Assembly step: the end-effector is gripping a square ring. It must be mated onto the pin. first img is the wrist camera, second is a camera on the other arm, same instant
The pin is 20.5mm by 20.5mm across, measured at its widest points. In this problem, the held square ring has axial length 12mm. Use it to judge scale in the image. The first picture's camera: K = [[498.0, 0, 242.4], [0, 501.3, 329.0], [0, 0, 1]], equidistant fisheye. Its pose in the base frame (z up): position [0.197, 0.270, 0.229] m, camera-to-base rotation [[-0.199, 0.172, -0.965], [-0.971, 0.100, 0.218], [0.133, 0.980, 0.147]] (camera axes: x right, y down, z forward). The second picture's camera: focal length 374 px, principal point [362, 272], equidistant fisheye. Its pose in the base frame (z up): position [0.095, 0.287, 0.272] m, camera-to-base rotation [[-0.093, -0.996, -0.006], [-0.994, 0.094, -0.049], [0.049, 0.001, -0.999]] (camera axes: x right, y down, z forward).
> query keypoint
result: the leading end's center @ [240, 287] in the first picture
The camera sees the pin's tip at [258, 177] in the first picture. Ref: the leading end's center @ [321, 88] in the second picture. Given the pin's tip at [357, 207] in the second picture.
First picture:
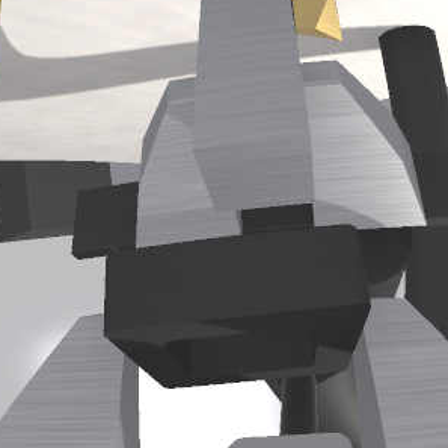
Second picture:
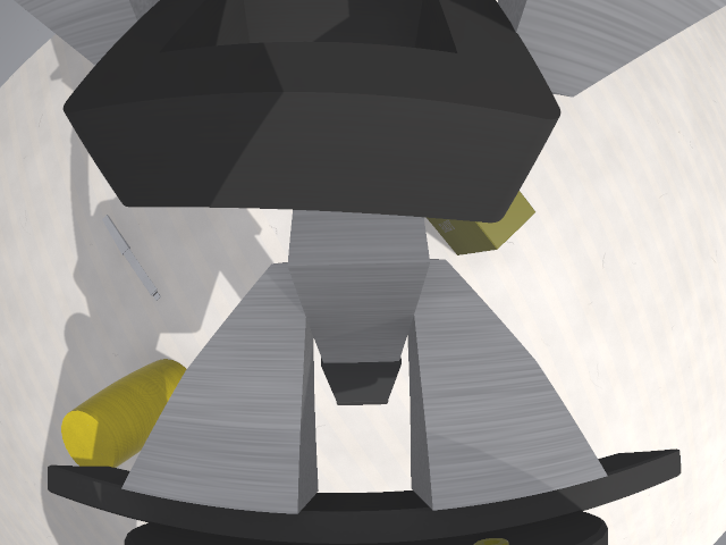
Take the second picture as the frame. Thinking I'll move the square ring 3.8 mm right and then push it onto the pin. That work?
Not yet. Tilt the square ring's rear end 3.0 degrees left, pivoting on its leading end. Twist it 3.5 degrees counterclockwise, as seen from its rear end. Then make that move, and push it straight on.
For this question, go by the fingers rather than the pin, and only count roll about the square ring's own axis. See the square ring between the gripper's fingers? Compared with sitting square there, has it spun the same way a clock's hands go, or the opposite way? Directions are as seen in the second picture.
It has spun the opposite way to a clock's hands, by 4.5°.
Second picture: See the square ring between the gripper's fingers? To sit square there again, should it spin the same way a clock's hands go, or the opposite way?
It should spin the same way as a clock's hands, by 4.5°.
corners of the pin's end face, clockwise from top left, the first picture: [191, 149], [310, 135], [315, 202], [216, 212]
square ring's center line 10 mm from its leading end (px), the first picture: [245, 345]
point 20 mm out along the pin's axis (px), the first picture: [262, 273]
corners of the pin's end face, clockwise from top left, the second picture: [297, 164], [415, 161], [430, 262], [287, 265]
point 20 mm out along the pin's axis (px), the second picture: [355, 101]
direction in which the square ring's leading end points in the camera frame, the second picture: [-0.05, 0.47, 0.88]
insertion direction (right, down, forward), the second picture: [0.00, 0.48, 0.88]
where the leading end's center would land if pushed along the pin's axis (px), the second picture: [333, 209]
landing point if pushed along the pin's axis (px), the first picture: [238, 180]
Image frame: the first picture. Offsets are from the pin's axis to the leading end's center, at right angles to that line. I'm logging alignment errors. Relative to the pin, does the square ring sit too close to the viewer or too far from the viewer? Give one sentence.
It sits too far from the viewer.
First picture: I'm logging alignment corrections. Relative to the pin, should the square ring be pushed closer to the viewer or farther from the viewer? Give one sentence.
It should be pushed closer to the viewer.
